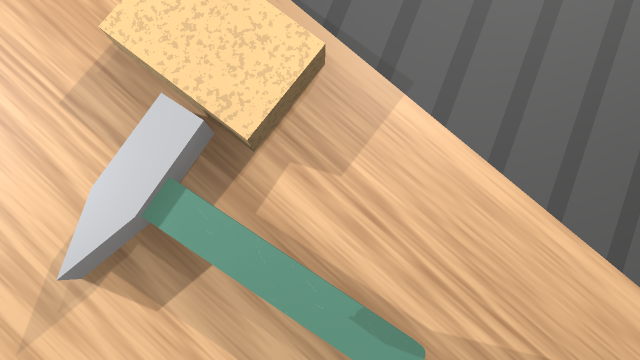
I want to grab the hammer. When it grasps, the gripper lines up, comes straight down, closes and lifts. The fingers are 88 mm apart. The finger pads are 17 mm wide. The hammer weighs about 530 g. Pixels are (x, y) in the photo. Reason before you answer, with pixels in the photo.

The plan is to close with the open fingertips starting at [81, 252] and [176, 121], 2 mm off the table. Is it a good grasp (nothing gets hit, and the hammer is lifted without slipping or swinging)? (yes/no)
Way in: a finger hits the hammer at [71, 261].
Answer: no
